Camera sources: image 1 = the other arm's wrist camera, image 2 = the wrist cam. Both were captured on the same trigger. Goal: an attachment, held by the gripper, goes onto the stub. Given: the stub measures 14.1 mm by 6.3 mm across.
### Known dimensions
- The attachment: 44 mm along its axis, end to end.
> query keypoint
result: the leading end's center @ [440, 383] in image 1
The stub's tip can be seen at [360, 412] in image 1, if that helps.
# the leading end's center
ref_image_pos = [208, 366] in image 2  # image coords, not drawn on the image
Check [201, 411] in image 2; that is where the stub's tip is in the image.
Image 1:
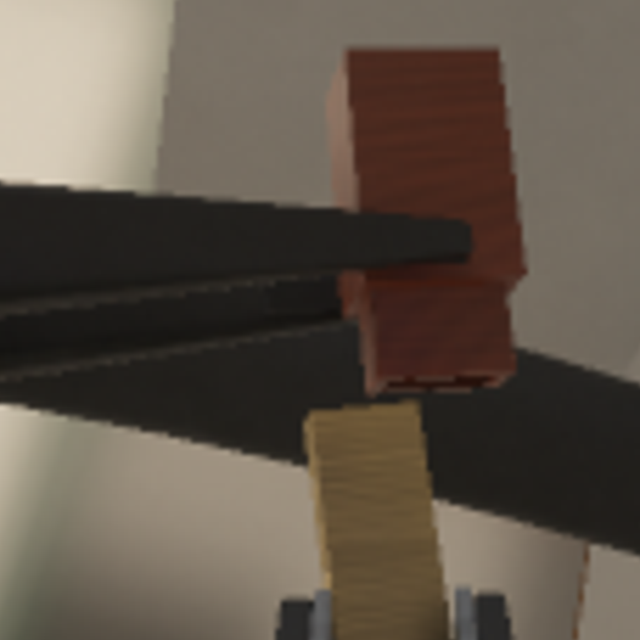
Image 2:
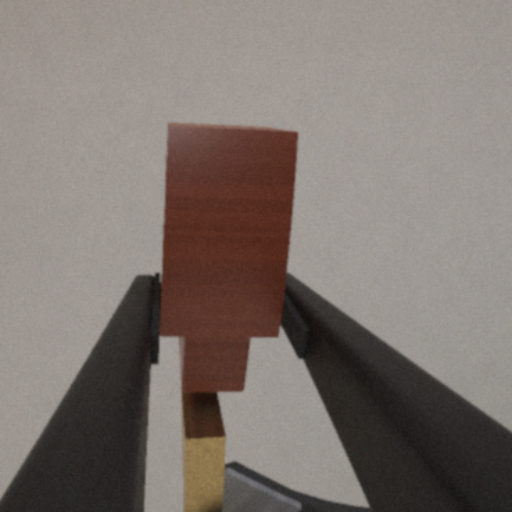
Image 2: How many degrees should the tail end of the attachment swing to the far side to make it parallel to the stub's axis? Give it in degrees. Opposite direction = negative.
-2.6

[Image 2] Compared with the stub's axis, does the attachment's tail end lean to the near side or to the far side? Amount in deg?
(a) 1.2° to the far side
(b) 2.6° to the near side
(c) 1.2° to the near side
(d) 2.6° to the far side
d

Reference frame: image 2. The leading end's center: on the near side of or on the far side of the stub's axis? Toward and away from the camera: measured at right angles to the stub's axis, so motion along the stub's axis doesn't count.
far side

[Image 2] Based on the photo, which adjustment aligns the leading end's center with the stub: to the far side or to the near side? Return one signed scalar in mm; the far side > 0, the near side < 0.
-11

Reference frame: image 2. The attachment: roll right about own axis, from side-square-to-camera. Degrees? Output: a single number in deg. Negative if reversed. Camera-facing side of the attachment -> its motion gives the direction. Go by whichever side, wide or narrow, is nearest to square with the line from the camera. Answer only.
7.3
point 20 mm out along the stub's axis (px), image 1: [341, 268]
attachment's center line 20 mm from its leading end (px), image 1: [426, 237]
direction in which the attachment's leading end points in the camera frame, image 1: [0.09, 0.94, -0.32]
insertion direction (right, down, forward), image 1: [0.15, 0.91, -0.38]
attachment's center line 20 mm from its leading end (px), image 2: [216, 266]
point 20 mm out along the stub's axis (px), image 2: [202, 308]
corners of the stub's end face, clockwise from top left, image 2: [181, 388], [216, 386], [226, 436], [185, 439]
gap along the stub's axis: 2 mm
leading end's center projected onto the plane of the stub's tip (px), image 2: [208, 376]
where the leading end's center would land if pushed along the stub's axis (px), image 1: [443, 400]

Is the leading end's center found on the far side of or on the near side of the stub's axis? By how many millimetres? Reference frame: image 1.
0 mm

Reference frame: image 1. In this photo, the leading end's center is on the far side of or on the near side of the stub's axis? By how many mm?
0 mm
